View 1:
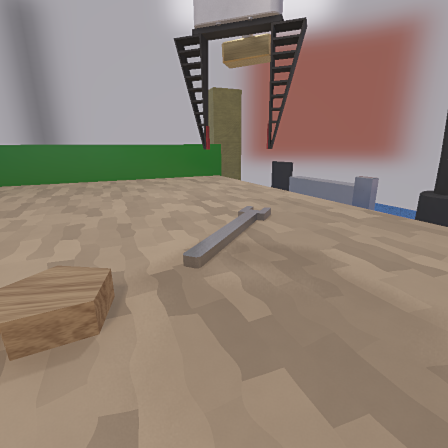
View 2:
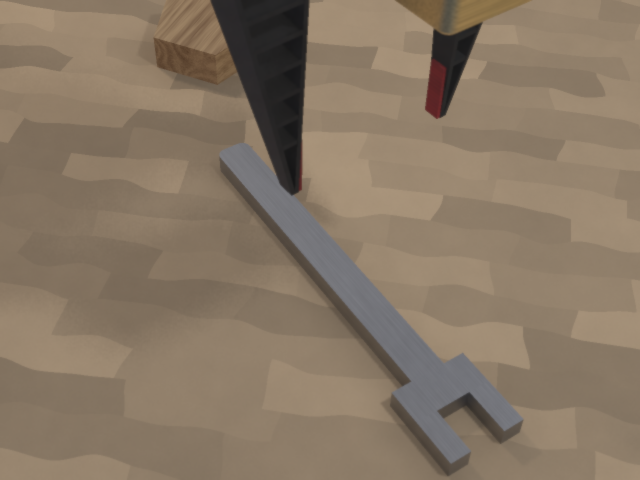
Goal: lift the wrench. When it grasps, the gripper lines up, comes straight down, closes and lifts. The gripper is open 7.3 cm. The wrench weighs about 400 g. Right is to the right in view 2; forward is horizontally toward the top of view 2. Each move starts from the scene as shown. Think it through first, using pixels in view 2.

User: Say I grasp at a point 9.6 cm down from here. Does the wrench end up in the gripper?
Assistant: Open fingertips: (296, 329) and (411, 260)
Their height above the table: 0.6 cm
Way in: clear.
The fingers overlap it by 0.5 cm from their tips.
Width at the pads: 1.8 cm
Once gripped, the pads press on it head-on.
Weight: about 400 g
Center of mass: (354, 296), 0.1 cm horizontally from the middle of where it's gripped
The pads can hold that.
Answer: Yes.

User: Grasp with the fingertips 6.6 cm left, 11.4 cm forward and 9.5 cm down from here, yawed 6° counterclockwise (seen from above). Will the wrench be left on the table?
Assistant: Open fingertips: (183, 165) and (282, 107)
Their height above the table: 0.8 cm
Way in: clear.
Between the pads: nothing. They close 0.4 cm to the side of it.
Answer: Yes.

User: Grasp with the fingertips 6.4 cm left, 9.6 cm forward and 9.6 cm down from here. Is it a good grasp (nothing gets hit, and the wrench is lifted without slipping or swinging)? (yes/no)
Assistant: Open fingertips: (180, 186) and (289, 133)
Their height above the table: 0.6 cm
Way in: clear.
The fingers overlap it by 0.5 cm from their tips.
Width at the pads: 1.8 cm
Once gripped, the pads press on it head-on.
Weight: about 400 g
Center of mass: (354, 296), 11.5 cm horizontally from the middle of where it's gripped
That's more twist than the pads can resist.
Answer: no

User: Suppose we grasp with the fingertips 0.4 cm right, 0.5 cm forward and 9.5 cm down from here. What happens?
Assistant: Open fingertips: (304, 318) and (419, 250)
Their height above the table: 0.8 cm
Way in: clear.
The fingers overlap it by 0.3 cm from their tips.
Width at the pads: 1.8 cm
Once gripped, the pads press on it head-on.
Weight: about 400 g
Center of mass: (354, 296), 0.2 cm horizontally from the middle of where it's gripped
The pads can hold that.
Answer: It's held firmly, and lifts cleanly.

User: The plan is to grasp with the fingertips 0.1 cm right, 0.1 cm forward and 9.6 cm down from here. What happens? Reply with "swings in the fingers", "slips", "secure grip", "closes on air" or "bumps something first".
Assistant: Open fingertips: (298, 327) and (413, 259)
Their height above the table: 0.6 cm
Way in: clear.
The fingers overlap it by 0.5 cm from their tips.
Width at the pads: 1.8 cm
Once gripped, the pads press on it head-on.
Weight: about 400 g
Center of mass: (354, 296), 0.1 cm horizontally from the middle of where it's gripped
The pads can hold that.
Answer: secure grip
